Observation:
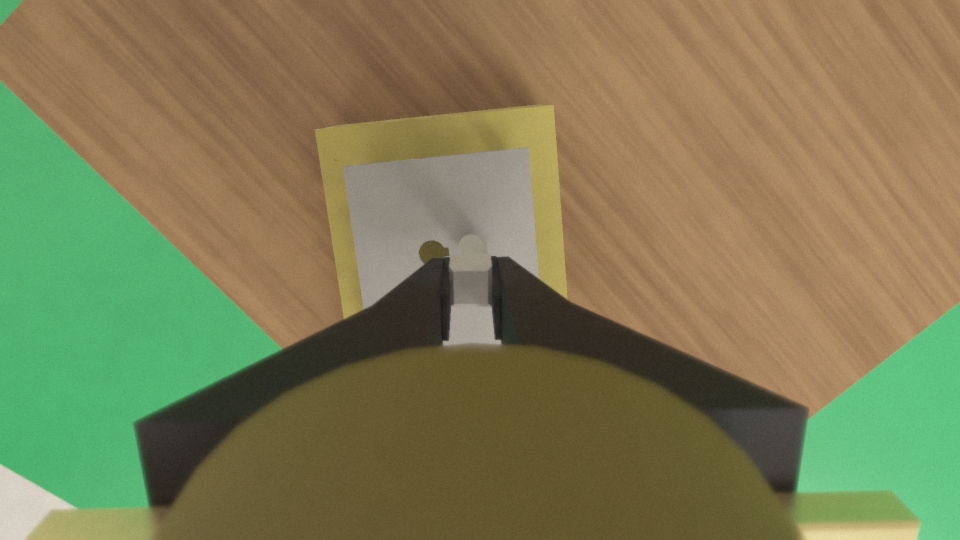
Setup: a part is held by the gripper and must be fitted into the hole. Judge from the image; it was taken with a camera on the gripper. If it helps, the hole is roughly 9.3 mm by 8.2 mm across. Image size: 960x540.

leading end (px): (470, 246)
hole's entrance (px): (431, 253)
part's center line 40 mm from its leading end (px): (470, 282)
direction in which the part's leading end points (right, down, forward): [-0.01, -0.26, 0.97]

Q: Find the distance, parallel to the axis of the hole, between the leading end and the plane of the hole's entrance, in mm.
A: Hard to tell from nearly end-on: roughly 0 to 5 mm. A side view would help.
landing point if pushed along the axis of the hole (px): (470, 244)
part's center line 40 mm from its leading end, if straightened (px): (472, 279)

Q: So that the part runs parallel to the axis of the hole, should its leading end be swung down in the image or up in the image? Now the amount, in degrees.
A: down, 1°

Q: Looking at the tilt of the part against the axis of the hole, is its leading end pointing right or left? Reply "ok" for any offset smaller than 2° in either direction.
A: ok

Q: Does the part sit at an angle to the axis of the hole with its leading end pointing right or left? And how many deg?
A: right, 1°

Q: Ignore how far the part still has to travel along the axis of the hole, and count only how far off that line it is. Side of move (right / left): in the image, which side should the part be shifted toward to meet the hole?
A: Left

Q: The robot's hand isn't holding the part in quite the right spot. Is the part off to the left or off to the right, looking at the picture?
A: It's off to the right.

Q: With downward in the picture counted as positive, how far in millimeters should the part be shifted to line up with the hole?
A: +3 mm

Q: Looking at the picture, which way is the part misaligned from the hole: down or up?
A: Up
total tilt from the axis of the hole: 1°
